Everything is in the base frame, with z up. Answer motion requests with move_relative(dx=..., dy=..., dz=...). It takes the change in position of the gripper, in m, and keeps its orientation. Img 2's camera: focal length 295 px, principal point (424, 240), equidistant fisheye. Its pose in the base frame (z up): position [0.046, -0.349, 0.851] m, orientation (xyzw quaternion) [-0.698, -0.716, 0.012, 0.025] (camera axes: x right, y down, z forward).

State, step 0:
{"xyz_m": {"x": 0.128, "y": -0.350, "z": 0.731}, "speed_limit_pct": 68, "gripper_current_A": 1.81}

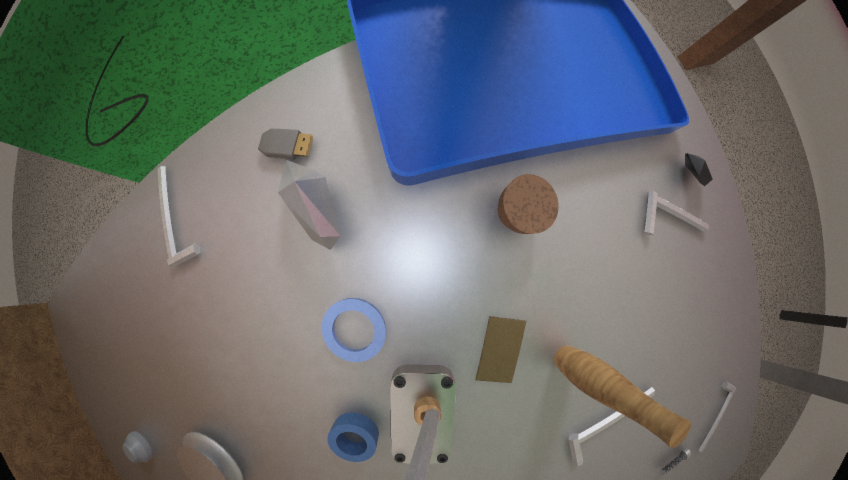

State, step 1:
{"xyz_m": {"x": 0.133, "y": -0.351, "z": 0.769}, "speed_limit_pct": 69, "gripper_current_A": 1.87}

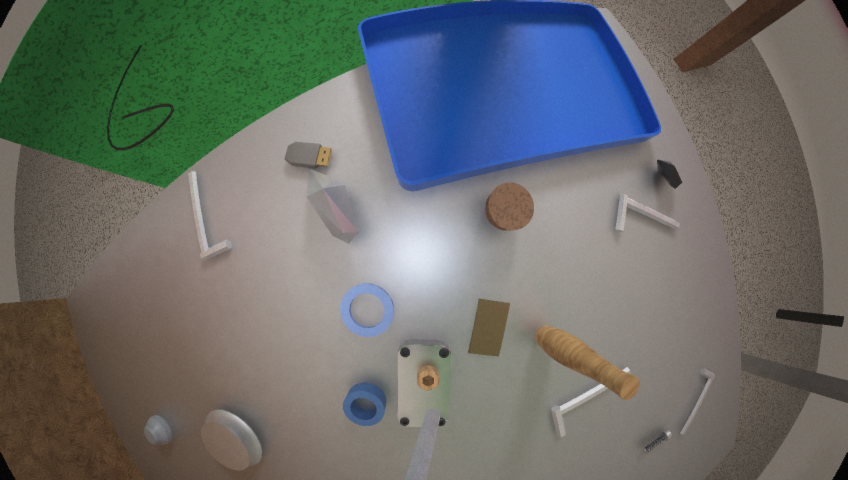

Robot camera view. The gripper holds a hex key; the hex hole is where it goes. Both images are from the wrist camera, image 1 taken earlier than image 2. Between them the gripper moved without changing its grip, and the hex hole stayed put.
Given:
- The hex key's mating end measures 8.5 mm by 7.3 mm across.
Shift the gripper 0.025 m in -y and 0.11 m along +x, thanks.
move_relative(dx=0.110, dy=-0.025, dz=0.000)

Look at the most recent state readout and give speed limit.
69%

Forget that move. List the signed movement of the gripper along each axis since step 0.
{"x": 0.005, "y": -0.001, "z": 0.038}
